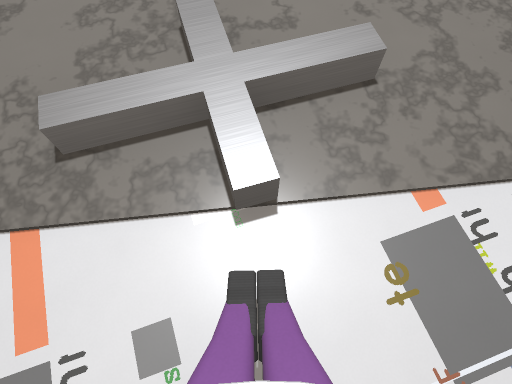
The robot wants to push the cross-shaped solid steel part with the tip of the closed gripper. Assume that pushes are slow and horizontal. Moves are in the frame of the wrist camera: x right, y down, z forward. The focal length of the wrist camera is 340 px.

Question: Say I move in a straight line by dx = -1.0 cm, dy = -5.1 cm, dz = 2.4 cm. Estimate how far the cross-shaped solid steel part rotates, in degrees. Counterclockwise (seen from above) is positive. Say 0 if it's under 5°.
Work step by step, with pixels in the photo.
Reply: The push goes from (256, 283) to (232, 146).
In the photo, it goes mostly up.
The center of mass is at (220, 86).
The push's line passes through the center of mass.
Pushing up, through the center of mass, slides it with almost no turn.
Answer: 0

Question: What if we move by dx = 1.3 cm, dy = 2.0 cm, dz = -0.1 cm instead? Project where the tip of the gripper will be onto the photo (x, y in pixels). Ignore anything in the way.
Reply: (293, 342)
